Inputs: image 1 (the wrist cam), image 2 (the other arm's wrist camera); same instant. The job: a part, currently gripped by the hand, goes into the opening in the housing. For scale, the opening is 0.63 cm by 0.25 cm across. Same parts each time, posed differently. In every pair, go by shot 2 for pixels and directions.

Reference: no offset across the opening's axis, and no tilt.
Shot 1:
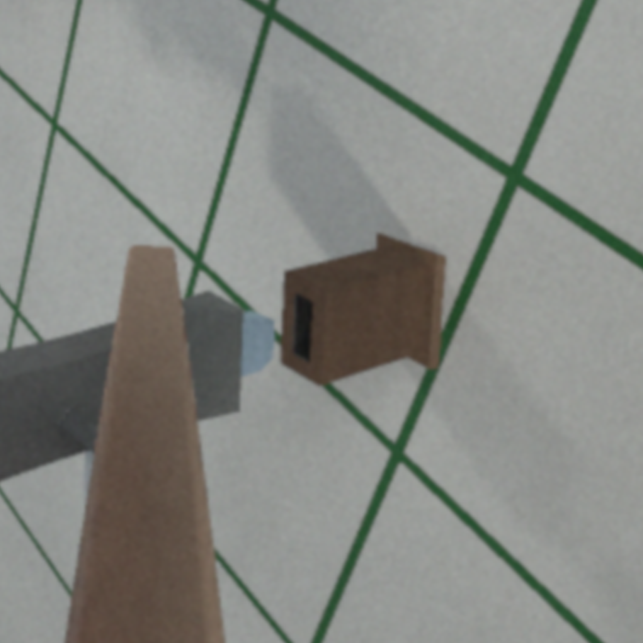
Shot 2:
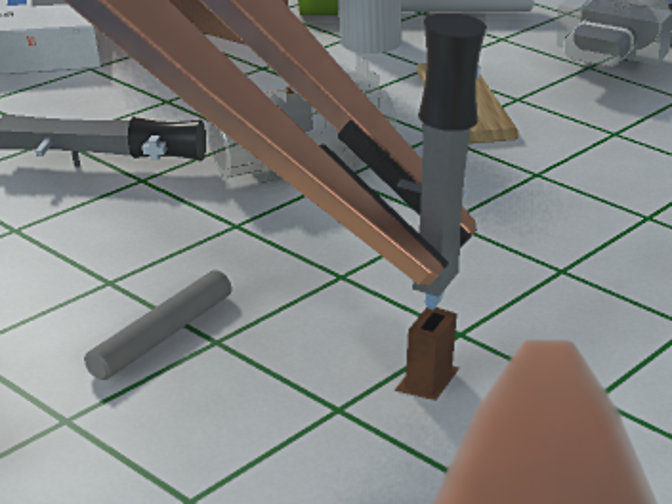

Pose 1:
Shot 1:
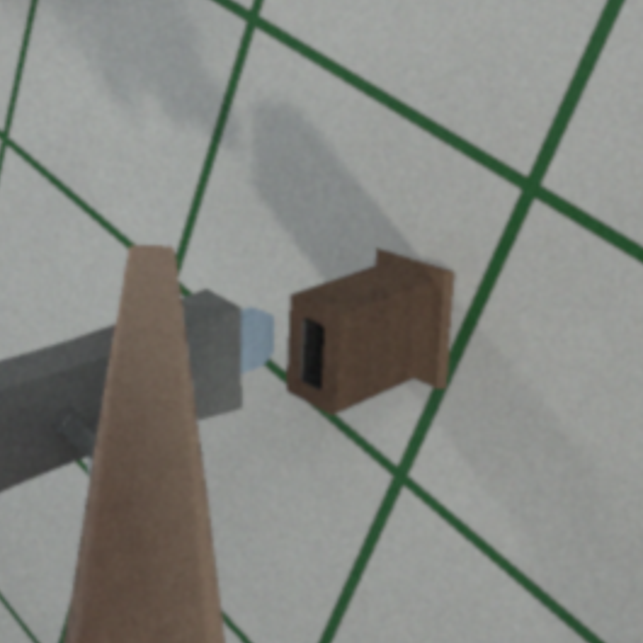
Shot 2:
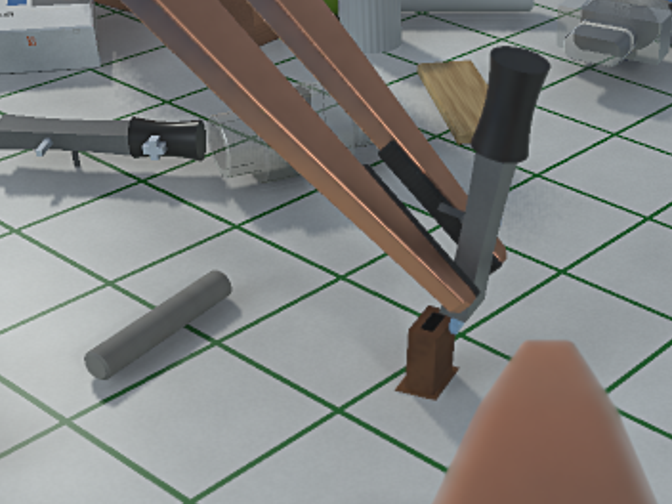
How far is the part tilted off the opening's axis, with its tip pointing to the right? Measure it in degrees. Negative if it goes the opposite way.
-7

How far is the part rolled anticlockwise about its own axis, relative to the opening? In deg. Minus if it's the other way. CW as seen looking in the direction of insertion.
0

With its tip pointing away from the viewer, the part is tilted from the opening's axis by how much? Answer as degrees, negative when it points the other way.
-1

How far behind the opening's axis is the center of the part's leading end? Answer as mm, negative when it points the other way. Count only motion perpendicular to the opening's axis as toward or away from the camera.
-2.2

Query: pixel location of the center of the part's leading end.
[456, 329]

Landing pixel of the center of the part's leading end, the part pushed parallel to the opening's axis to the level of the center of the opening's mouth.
[456, 330]

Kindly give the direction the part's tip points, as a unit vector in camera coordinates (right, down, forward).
[-0.24, 0.79, 0.57]

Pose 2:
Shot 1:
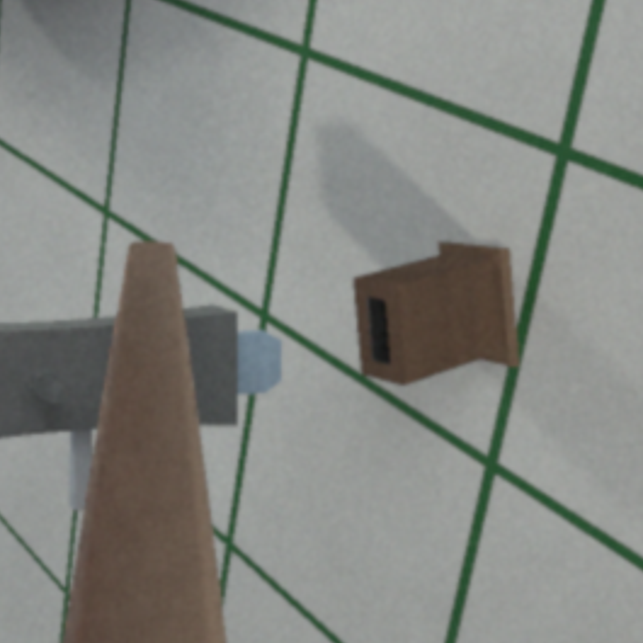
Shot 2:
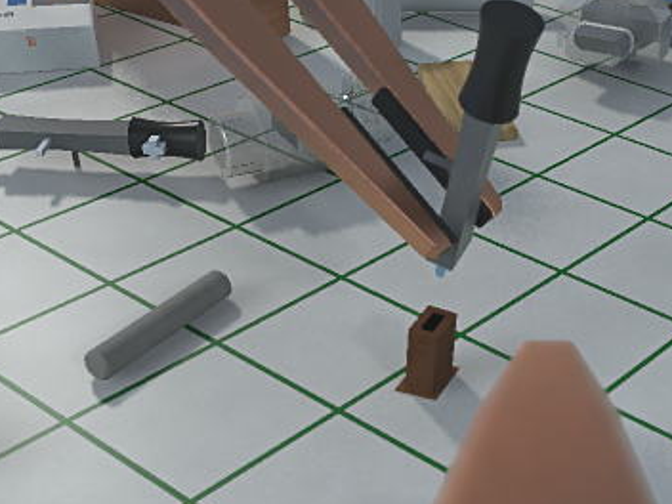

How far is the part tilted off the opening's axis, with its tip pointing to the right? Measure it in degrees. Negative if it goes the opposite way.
-8

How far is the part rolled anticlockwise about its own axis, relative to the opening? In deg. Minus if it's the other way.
3

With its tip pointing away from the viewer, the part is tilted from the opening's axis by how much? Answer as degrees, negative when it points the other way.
11

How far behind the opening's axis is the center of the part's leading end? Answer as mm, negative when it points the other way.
-0.1

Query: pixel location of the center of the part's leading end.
[443, 270]

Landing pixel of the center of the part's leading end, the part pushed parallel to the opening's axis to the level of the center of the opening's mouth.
[439, 322]

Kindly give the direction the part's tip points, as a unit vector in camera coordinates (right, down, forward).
[-0.27, 0.65, 0.71]

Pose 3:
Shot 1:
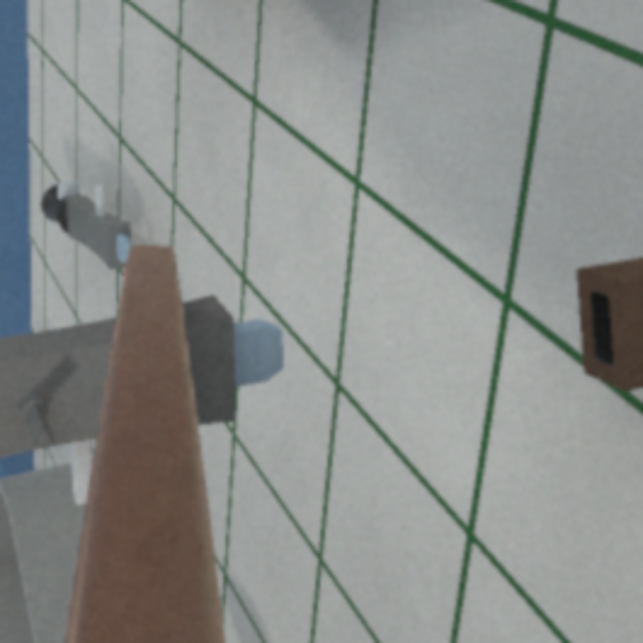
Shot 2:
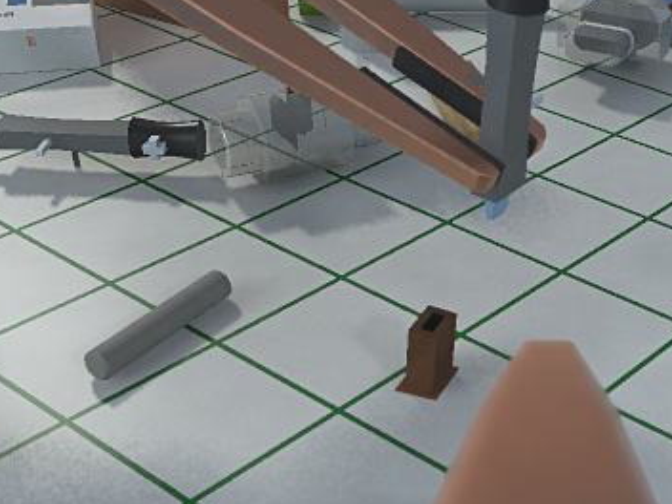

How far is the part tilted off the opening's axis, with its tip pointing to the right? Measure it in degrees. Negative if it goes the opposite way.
0

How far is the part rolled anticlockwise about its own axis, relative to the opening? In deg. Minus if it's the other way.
-11

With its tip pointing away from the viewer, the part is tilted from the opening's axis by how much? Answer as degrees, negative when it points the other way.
0

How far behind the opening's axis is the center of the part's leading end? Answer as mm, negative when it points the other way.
-3.7

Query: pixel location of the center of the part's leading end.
[495, 215]

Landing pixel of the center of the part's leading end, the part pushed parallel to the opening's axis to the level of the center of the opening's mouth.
[482, 337]

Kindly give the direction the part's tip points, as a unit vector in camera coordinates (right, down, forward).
[-0.13, 0.80, 0.59]

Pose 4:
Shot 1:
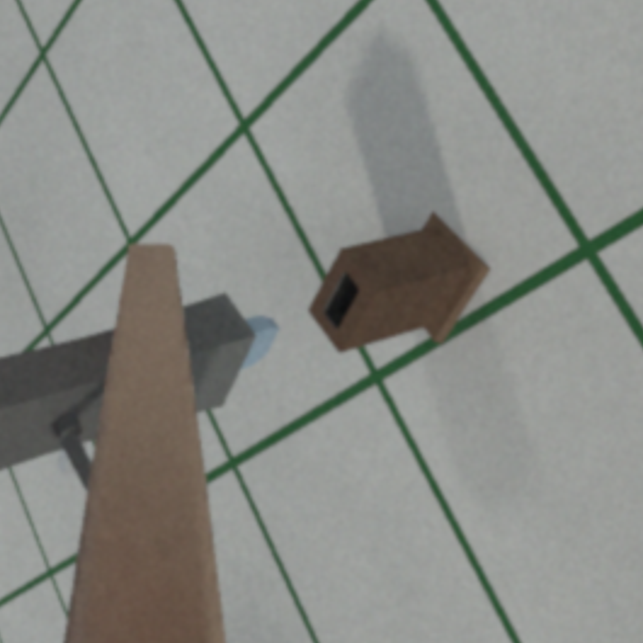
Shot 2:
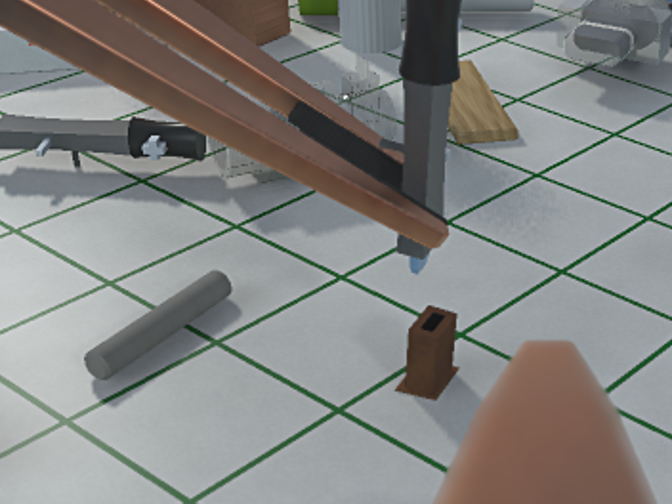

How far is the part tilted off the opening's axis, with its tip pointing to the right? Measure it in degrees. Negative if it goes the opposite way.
0

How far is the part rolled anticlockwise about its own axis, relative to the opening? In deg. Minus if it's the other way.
1

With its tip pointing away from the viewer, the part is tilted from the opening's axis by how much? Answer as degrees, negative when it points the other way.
0

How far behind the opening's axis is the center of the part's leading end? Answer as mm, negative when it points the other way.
-0.6

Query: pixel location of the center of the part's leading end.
[418, 268]

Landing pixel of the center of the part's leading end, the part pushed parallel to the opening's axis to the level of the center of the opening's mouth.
[415, 322]

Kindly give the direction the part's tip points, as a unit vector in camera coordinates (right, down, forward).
[-0.12, 0.80, 0.59]
